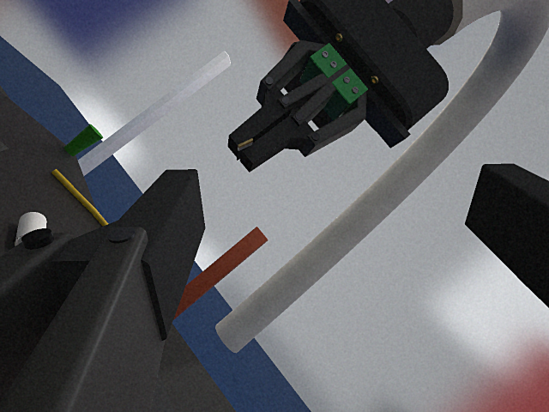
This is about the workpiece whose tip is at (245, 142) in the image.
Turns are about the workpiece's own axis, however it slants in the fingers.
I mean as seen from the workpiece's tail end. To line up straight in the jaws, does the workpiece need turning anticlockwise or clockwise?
Clockwise
